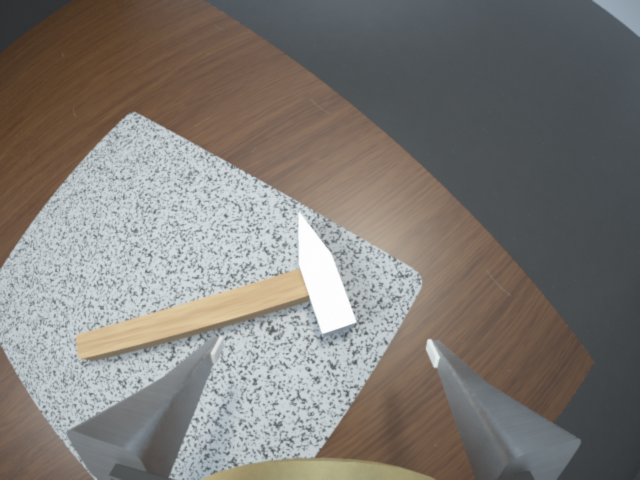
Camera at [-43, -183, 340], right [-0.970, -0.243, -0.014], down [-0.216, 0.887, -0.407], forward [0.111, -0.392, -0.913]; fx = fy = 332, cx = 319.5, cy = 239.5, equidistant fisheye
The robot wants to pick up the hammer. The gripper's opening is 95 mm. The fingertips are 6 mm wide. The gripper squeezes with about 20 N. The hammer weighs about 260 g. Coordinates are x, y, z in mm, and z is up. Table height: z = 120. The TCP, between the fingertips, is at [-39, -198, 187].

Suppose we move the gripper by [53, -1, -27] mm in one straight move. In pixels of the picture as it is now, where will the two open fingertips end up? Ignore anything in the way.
[159, 317] and [319, 326]

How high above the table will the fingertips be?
40 mm

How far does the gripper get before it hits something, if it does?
All the way

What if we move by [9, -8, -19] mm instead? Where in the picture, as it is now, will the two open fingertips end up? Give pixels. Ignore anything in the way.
[223, 327] and [402, 331]

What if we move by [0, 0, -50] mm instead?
[247, 350] and [402, 353]

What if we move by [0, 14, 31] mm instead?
[190, 365] and [443, 371]
